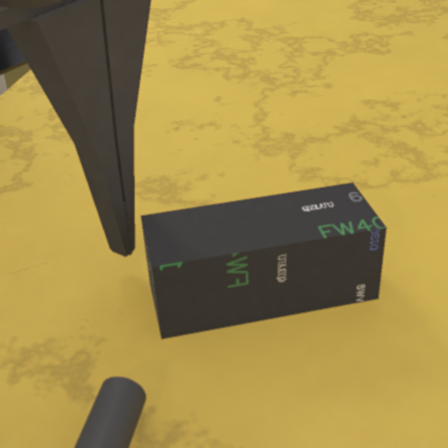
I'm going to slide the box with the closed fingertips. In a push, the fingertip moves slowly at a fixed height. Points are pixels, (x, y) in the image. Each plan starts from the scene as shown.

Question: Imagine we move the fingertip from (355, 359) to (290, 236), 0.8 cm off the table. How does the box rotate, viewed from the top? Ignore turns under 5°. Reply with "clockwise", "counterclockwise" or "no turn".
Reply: counterclockwise

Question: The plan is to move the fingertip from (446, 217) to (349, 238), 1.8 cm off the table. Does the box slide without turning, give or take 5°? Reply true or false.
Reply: true

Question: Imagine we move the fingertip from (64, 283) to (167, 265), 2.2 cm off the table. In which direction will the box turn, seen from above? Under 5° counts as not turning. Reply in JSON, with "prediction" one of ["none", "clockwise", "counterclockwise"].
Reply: {"prediction": "none"}

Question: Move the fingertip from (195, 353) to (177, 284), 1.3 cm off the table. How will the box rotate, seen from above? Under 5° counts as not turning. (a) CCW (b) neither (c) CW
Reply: c

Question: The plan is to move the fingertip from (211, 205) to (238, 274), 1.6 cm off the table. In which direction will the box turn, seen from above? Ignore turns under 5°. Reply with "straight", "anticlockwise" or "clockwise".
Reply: anticlockwise

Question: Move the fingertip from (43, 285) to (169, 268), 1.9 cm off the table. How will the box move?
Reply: It slides along with almost no turn.
